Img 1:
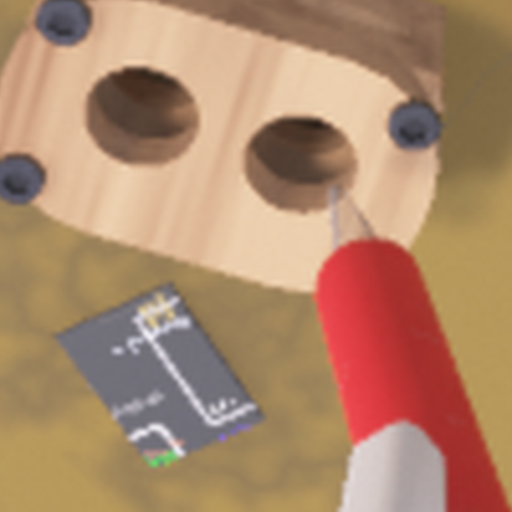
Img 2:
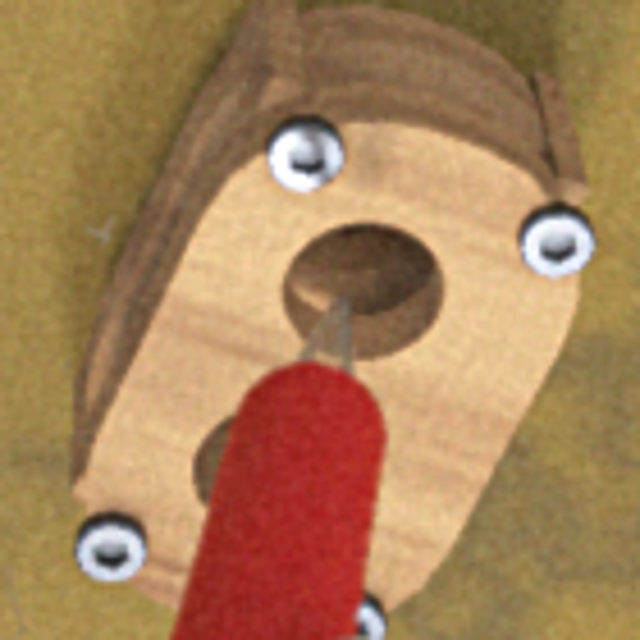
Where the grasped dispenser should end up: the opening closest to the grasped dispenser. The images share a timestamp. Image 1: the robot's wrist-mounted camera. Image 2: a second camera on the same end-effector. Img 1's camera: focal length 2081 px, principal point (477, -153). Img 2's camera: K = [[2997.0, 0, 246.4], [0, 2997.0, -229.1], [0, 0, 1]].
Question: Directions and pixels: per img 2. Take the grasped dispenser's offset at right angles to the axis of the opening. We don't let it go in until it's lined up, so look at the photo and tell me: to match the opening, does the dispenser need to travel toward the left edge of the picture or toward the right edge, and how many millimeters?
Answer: Toward the right edge, 2.2 mm
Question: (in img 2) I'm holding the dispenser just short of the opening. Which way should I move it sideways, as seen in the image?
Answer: Right.
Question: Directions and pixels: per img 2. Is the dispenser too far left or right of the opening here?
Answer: left
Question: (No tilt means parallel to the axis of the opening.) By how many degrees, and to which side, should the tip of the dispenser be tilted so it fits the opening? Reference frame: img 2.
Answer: 7° to the left
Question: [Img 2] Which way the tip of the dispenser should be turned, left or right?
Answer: It should be turned to the left.
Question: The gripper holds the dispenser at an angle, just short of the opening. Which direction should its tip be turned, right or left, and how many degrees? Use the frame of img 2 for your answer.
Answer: Left, 7 degrees
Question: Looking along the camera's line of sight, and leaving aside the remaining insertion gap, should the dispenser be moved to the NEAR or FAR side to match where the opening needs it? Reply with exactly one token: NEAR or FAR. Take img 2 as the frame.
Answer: FAR
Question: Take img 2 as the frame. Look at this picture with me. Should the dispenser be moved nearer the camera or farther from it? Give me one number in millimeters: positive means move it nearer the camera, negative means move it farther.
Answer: -6.2 mm
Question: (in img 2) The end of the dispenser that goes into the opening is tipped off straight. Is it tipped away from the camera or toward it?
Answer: away
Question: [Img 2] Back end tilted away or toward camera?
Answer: toward
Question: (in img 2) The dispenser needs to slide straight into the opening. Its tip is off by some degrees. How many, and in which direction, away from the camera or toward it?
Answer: 14 degrees, away from the camera.
